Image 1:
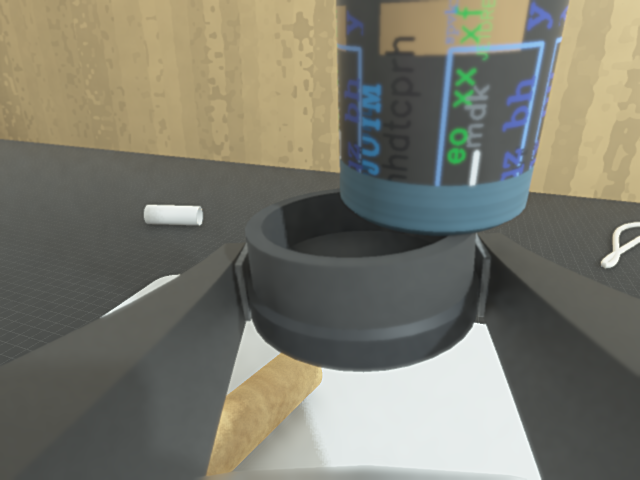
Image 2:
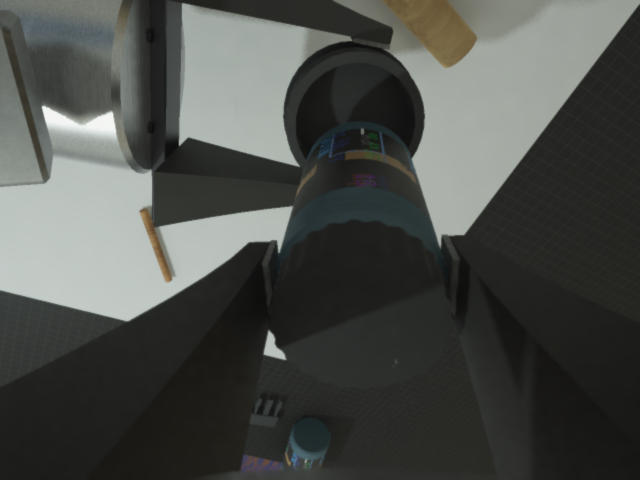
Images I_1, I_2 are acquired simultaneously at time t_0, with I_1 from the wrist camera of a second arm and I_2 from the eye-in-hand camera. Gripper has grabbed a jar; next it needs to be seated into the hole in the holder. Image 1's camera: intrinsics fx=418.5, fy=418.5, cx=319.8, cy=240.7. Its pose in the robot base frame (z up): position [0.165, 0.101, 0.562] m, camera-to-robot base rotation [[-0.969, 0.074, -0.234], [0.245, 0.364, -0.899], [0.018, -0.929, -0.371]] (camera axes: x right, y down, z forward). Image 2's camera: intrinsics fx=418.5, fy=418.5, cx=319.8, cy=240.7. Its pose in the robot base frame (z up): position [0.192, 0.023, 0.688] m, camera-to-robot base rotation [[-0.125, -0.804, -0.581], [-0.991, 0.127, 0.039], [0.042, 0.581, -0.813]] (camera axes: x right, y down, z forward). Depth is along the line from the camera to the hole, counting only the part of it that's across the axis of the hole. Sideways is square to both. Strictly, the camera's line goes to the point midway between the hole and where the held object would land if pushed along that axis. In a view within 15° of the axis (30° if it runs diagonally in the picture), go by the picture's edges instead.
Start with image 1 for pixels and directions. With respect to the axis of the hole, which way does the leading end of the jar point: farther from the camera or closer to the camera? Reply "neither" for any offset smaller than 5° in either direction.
Farther

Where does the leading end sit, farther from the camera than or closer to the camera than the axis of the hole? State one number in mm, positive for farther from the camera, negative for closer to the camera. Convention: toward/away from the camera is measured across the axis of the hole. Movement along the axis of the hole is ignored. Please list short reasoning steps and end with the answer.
Image 1: leading end at (428, 197), hole at (357, 217)
Image 2: leading end at (358, 173), hole at (355, 127)
Let g be the gap along the axis, d the offset away from image 1's camera, and s the offset to the right in image 1
s ≈ 17.0 mm
In image 1 it looks 4.0 mm out along the axis: 0.94 g + 0.33 d - 0.03 s = 4.0
In image 2 it looks -6.0 mm across the axis (right is positive): 0.76 d - 0.65 s = -6.0
Solving: g = 2.5 mm, d = 6.6 mm
So: 6.6

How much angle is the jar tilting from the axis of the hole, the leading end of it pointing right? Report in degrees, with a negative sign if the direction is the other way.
-3
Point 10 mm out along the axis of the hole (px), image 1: (356, 176)
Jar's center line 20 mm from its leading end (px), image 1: (435, 115)
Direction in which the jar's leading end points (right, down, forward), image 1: [0.04, 0.87, 0.49]
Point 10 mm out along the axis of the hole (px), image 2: (358, 134)
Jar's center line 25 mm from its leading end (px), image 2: (358, 200)
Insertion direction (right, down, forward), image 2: [-0.04, -0.51, 0.86]
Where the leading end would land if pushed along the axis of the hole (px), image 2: (357, 171)
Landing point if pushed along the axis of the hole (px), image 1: (428, 207)

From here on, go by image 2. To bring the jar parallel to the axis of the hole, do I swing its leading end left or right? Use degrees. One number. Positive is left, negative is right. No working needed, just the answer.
6

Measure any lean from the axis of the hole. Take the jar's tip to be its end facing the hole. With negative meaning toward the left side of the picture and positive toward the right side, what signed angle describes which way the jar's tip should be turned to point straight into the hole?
-6°
